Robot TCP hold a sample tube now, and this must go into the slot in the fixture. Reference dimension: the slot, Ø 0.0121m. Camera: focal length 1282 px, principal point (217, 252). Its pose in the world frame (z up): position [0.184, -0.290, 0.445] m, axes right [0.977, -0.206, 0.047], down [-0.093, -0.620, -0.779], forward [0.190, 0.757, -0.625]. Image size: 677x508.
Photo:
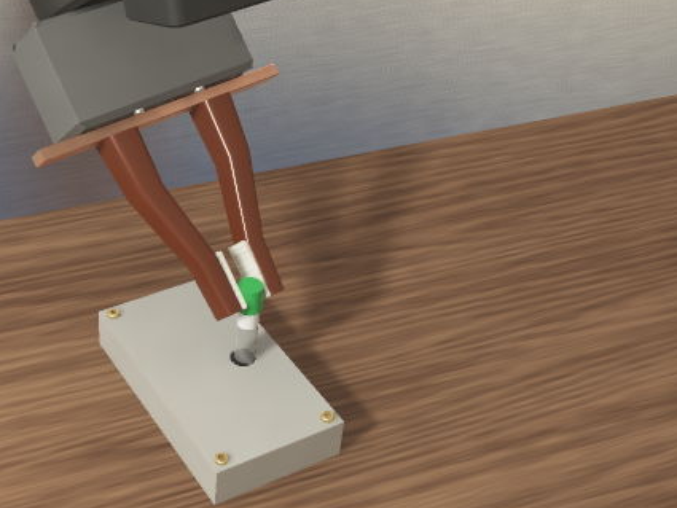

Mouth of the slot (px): (242, 357)
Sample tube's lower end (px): (245, 357)
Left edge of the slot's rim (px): (230, 356)
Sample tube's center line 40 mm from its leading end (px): (249, 293)
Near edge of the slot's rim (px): (242, 365)
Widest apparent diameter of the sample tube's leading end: 19 px
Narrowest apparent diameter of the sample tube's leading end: 13 px
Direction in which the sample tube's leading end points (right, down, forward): [-0.04, 0.78, 0.62]
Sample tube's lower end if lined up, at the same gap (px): (242, 356)
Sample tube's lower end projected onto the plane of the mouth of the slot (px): (244, 357)
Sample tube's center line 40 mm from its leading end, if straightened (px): (250, 293)
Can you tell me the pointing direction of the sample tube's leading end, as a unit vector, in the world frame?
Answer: [0.00, -0.01, -1.00]
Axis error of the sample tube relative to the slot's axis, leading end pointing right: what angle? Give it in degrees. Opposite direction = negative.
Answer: 0.3
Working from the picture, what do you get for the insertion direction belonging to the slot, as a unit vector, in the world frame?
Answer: [0.00, 0.00, -1.00]
